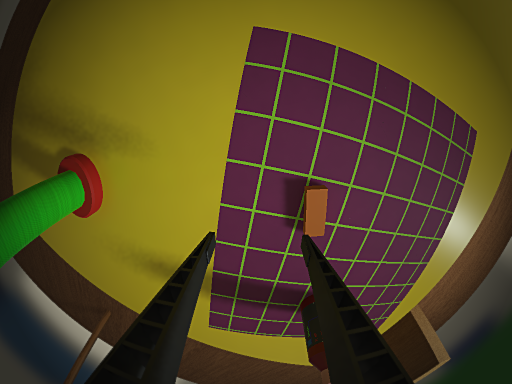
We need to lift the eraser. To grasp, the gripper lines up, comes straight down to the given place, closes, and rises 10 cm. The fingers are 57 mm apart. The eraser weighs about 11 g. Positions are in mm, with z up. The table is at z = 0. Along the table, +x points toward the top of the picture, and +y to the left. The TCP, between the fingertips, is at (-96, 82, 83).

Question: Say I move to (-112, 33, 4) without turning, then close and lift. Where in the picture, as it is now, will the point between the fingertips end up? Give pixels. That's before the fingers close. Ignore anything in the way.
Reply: (306, 211)

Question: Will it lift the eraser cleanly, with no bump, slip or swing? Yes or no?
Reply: Yes

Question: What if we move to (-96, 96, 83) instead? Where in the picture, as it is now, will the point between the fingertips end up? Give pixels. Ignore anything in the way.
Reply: (236, 239)

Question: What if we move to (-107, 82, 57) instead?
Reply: (258, 233)
